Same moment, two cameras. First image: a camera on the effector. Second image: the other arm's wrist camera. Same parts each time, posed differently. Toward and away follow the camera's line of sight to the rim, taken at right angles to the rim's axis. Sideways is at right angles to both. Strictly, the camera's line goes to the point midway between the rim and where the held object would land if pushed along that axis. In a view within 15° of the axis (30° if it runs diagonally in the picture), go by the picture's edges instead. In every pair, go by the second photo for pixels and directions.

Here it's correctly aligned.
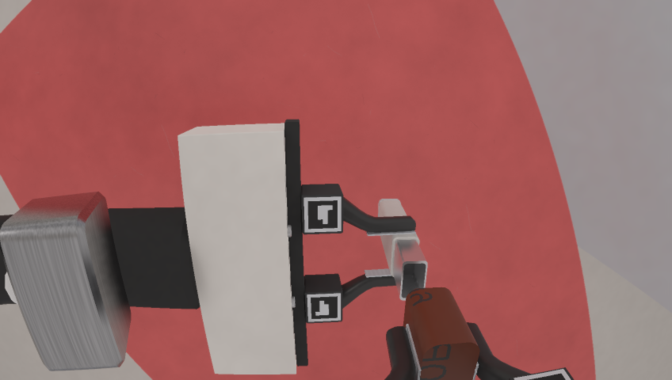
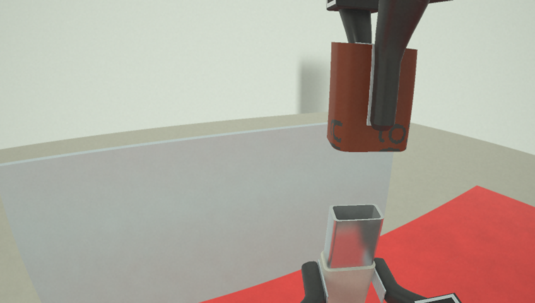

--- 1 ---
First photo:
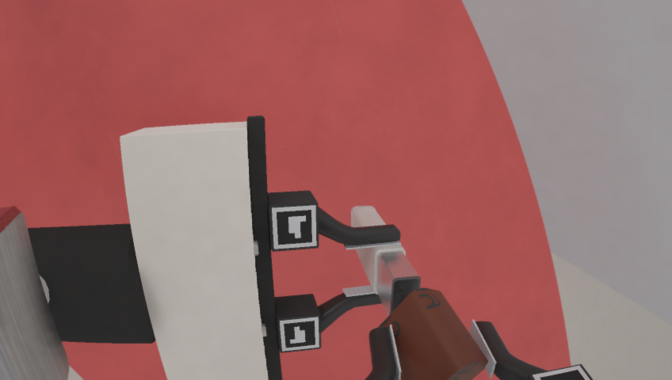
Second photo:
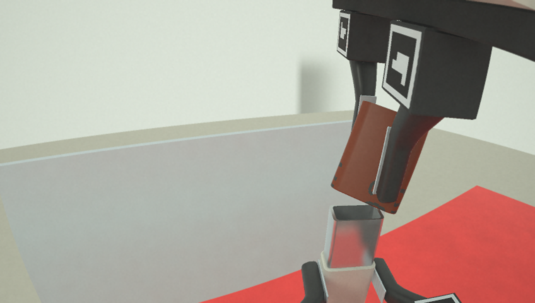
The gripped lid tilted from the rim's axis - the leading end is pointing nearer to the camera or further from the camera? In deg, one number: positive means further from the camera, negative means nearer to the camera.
-20
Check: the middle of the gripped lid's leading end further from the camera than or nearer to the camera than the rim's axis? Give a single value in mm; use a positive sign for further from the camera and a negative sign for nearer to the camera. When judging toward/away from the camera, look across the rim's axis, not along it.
0.7
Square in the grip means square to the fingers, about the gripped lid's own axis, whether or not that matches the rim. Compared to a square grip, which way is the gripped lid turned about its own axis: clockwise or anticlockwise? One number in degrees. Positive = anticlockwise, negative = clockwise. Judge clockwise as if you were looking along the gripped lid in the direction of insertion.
-35
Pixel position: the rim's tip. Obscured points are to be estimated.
[356, 212]
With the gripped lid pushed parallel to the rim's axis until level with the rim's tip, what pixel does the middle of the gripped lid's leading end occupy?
[362, 211]
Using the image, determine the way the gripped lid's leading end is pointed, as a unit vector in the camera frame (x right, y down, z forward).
[-0.34, 0.93, 0.13]

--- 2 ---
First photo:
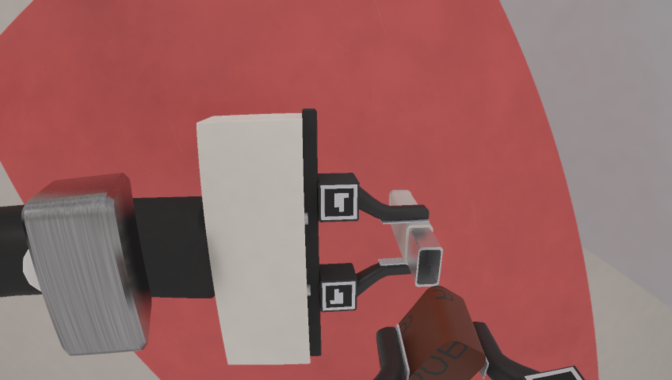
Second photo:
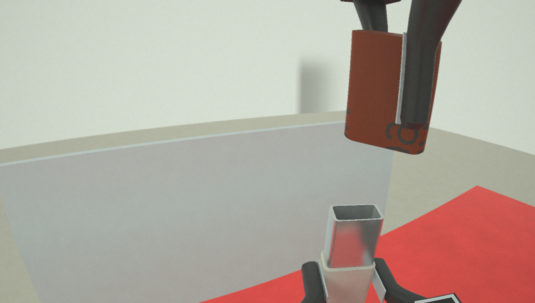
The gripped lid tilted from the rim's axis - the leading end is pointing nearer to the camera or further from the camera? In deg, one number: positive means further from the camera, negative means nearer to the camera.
5
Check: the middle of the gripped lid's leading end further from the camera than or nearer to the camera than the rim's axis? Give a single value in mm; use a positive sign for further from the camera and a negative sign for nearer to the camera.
-3.3
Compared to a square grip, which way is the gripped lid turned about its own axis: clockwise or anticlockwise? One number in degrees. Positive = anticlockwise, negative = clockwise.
-31
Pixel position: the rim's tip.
[356, 212]
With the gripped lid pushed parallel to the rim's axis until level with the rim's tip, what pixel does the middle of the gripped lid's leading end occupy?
[372, 219]
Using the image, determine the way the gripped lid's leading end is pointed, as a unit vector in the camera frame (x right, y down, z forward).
[0.00, 0.90, 0.44]

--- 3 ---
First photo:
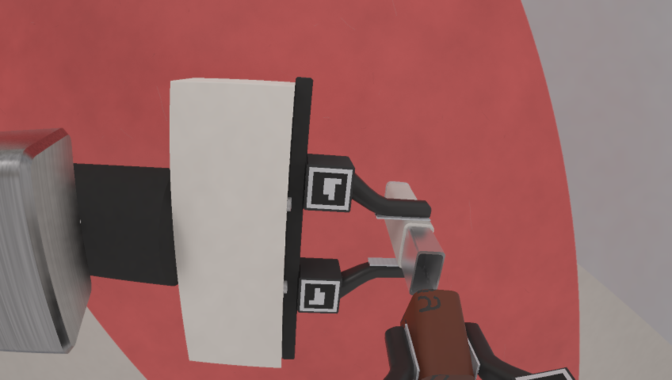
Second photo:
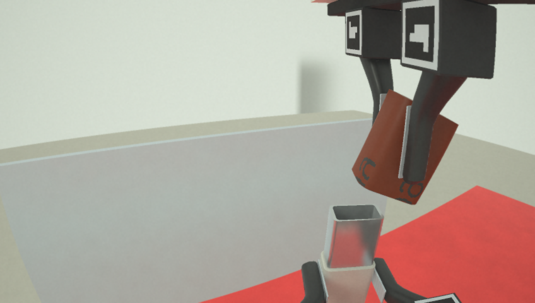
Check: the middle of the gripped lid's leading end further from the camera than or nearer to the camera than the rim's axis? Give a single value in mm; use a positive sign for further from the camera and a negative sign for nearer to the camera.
3.7
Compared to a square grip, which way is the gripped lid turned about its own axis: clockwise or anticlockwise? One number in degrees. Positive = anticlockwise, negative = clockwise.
-7
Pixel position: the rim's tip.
[356, 212]
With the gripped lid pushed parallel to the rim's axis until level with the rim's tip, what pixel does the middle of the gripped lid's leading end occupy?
[379, 210]
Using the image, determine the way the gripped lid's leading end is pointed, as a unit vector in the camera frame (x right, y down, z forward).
[-0.34, 0.87, 0.35]
